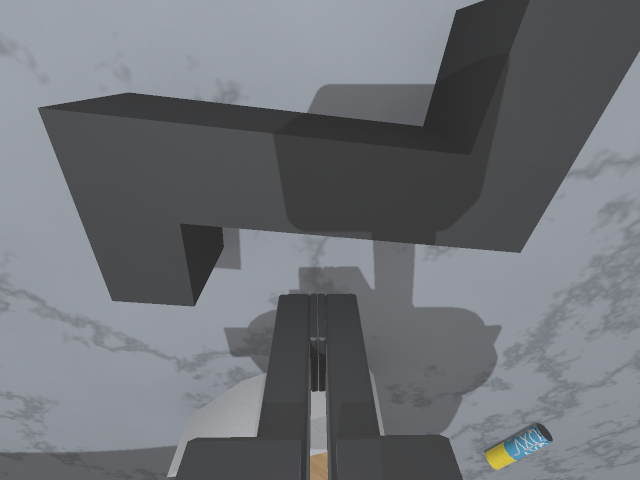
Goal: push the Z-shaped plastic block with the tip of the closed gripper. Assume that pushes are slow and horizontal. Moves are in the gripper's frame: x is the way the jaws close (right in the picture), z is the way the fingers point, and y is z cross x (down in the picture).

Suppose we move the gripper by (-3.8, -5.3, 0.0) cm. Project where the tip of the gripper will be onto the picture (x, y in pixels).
(145, 156)

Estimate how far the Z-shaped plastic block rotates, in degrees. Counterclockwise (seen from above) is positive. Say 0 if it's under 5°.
-26
